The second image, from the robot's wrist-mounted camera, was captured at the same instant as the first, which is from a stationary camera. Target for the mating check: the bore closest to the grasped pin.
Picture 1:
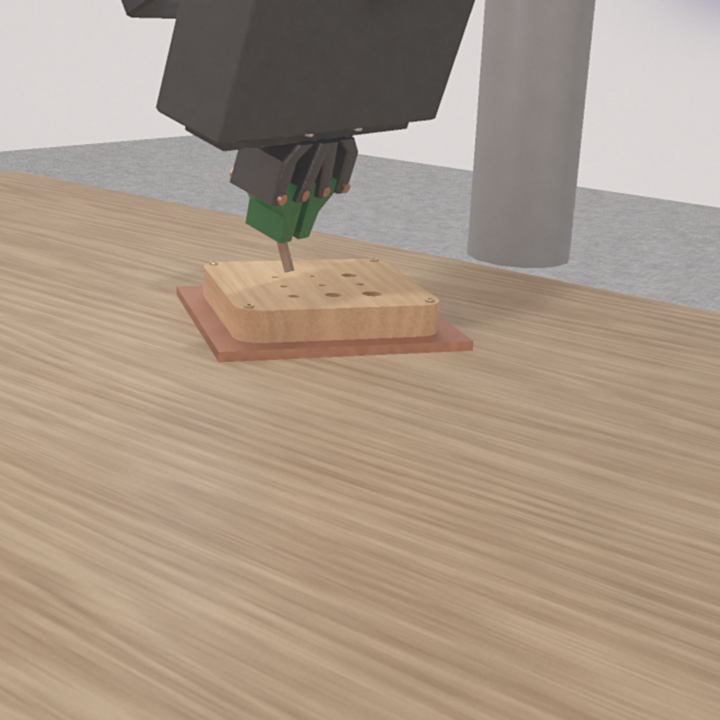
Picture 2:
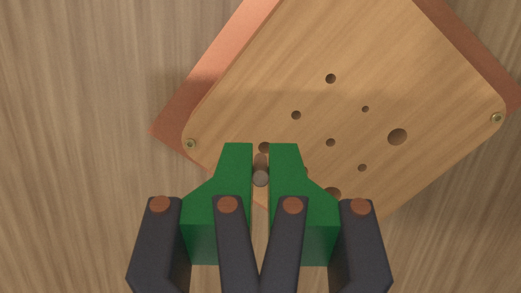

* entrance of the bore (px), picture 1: (293, 296)
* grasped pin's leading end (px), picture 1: (289, 271)
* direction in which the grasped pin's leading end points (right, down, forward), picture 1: [0.25, 0.96, 0.09]
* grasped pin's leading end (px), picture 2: (260, 159)
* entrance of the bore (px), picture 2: (265, 147)
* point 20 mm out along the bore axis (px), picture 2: (265, 176)
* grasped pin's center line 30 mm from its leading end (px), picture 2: (260, 178)
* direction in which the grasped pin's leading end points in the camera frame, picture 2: [0.00, -0.13, 0.99]
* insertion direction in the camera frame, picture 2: [0.01, -0.47, 0.88]
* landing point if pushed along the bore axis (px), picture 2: (260, 144)
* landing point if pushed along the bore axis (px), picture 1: (288, 296)
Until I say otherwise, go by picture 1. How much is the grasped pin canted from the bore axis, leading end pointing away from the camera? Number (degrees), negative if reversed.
-13
